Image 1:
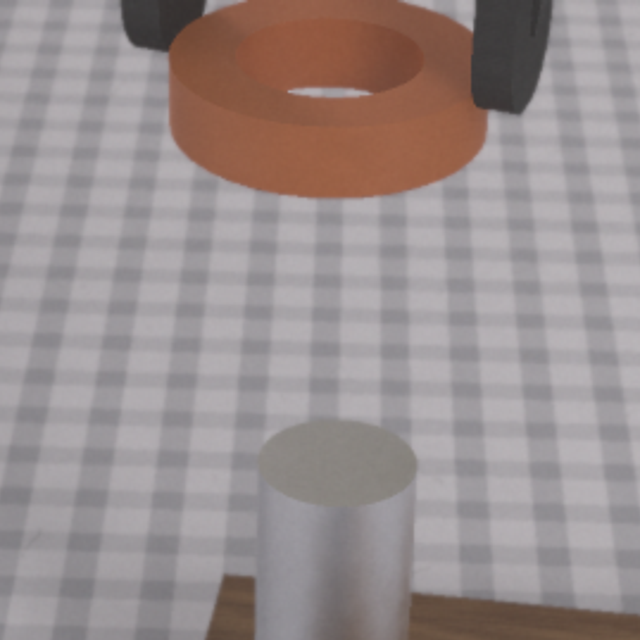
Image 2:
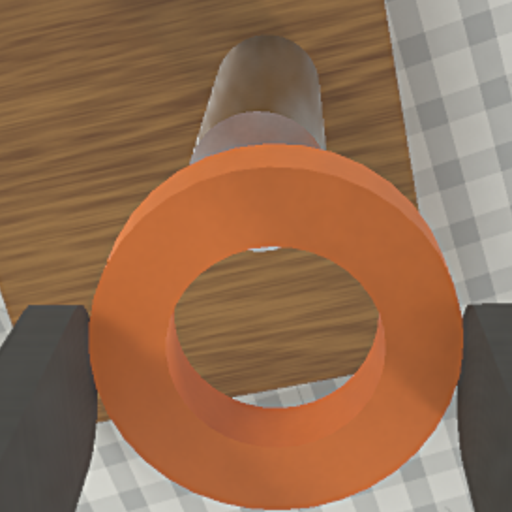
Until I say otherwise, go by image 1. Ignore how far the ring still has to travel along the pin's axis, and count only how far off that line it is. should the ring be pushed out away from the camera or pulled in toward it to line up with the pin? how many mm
pulled in toward the camera, 2.1 mm
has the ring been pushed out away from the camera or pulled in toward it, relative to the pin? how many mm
pushed out away from the camera, 2.1 mm
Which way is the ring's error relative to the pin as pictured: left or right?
Left
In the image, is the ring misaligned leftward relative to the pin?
Yes
